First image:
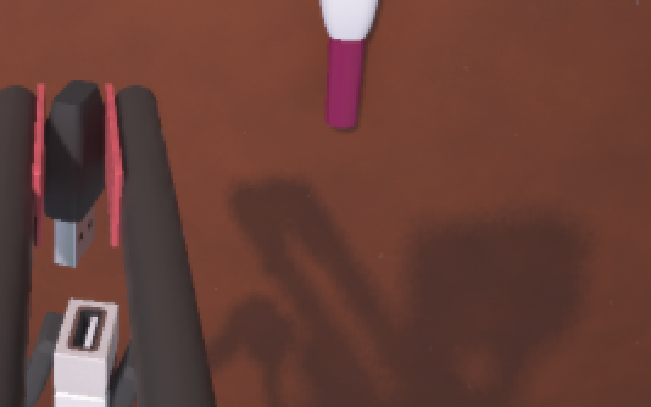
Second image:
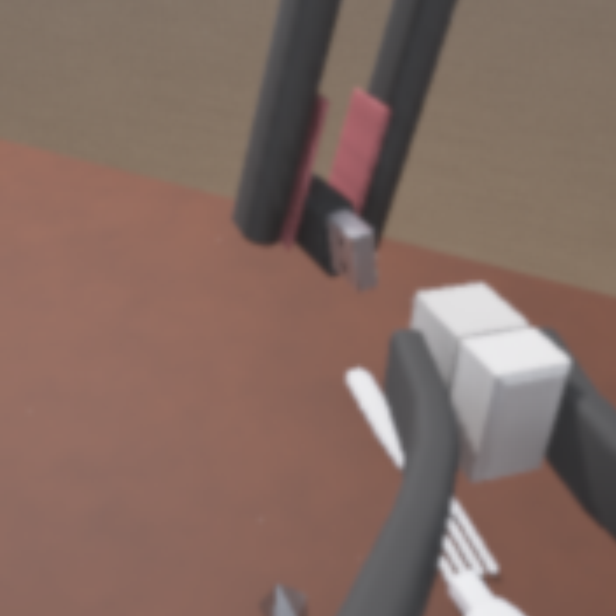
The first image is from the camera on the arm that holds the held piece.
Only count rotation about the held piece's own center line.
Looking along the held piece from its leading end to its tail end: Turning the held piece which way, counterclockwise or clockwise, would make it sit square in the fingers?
Clockwise
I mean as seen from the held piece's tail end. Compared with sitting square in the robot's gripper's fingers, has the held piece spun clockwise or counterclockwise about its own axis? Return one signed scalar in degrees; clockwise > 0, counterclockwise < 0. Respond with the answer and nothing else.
21.9
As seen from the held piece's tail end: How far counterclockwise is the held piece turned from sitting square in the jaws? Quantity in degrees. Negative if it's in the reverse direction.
-21.9
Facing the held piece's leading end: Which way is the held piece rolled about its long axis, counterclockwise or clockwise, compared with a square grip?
Counterclockwise
